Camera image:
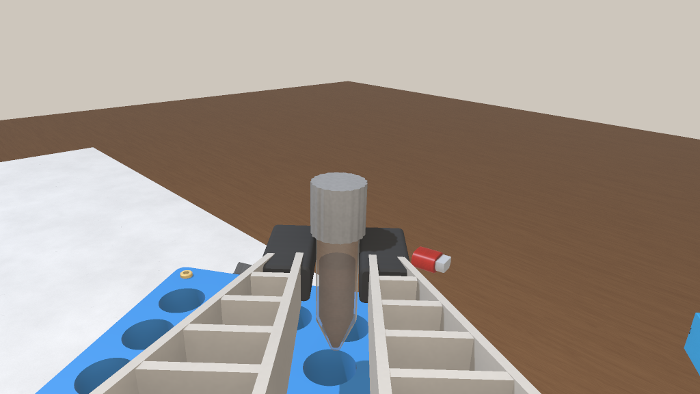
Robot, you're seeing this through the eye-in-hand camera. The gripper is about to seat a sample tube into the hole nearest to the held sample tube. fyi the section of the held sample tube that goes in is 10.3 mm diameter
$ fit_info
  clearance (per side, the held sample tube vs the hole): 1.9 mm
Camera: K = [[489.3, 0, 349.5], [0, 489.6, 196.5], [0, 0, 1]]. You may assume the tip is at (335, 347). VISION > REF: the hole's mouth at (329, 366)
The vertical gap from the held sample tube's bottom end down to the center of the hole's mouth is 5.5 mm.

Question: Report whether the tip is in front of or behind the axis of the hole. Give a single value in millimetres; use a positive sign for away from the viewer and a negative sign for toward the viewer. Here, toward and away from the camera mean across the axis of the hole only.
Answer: 0.6
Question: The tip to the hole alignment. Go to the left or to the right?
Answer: left
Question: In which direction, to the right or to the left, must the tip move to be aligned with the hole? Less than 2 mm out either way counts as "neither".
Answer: neither
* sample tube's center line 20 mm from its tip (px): (337, 280)
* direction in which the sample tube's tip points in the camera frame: [-0.03, 0.93, 0.36]
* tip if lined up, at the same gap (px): (330, 349)
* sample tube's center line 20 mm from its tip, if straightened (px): (336, 280)
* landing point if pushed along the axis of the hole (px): (335, 365)
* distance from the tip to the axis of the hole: 1.5 mm
